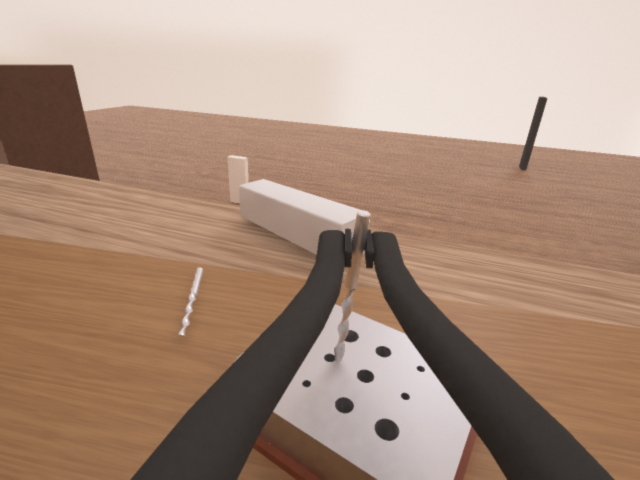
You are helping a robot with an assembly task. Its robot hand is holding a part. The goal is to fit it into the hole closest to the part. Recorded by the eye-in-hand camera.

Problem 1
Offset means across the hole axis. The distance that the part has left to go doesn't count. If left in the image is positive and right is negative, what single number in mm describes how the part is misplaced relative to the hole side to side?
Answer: -3 mm
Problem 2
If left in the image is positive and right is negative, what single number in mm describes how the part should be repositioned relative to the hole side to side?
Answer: +3 mm
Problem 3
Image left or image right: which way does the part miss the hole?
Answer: Image right
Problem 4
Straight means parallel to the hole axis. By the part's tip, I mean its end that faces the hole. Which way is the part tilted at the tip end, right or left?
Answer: Left
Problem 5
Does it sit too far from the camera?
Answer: No.
